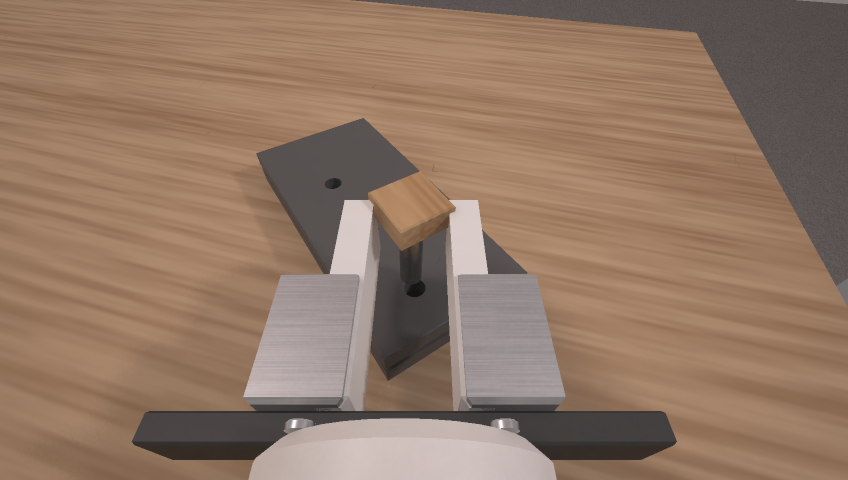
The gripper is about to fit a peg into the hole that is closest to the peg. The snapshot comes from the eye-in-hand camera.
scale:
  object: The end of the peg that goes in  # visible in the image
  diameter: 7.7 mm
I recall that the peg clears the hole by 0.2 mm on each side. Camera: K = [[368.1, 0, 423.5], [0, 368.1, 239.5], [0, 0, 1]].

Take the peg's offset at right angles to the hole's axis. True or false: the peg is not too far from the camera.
False

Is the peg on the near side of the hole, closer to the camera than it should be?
No

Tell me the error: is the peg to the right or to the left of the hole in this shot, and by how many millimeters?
To the left, 1 millimeter

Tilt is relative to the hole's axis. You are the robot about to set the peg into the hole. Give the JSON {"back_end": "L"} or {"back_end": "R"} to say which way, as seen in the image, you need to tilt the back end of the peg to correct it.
{"back_end": "L"}

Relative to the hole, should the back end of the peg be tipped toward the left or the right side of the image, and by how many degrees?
Toward the left side, 2 degrees

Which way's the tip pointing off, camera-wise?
Away from the camera.

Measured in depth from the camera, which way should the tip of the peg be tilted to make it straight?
Toward the camera
